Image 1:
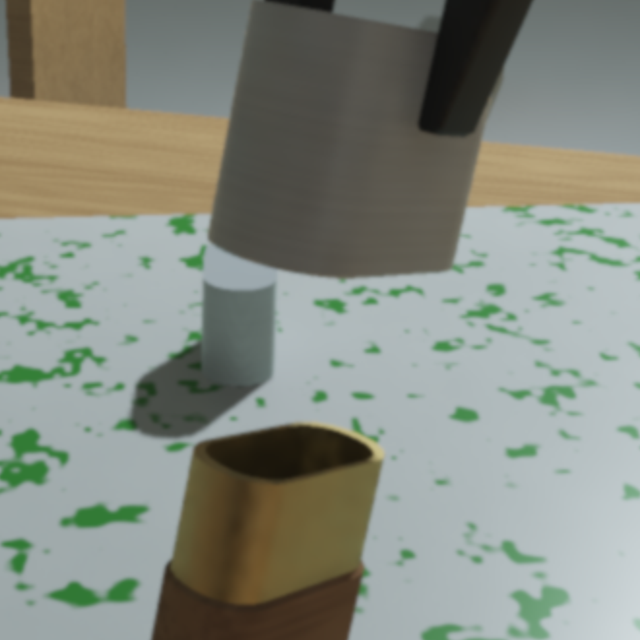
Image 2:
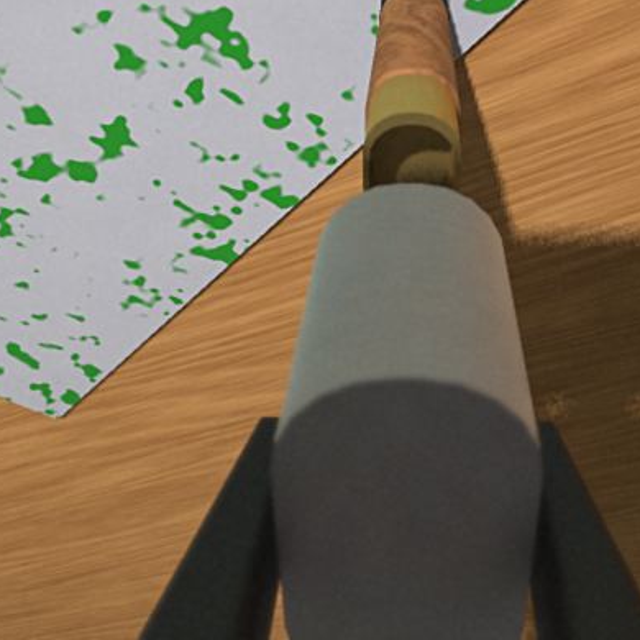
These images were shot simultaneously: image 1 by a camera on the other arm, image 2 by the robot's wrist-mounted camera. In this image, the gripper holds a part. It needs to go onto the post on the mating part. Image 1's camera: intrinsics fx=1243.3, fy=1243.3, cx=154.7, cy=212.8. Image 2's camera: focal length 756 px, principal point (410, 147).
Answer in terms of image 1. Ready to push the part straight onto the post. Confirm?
Yes. It's lined up and straight, so slide it straight on.
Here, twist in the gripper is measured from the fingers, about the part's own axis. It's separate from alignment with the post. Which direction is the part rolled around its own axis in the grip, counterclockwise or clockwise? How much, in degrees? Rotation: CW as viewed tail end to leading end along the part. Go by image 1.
0°
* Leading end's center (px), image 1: (333, 253)
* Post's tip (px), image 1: (292, 450)
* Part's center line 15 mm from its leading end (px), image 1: (361, 118)
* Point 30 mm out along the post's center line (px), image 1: (346, 191)
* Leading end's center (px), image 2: (409, 324)
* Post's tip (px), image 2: (411, 208)
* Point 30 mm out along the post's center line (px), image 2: (408, 373)
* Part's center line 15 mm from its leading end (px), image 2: (407, 441)
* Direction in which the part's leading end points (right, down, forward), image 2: [0.01, -0.43, 0.90]
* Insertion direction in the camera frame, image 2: [0.01, -0.43, 0.90]
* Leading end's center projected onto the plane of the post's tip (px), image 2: (411, 208)
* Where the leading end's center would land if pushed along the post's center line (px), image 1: (292, 450)
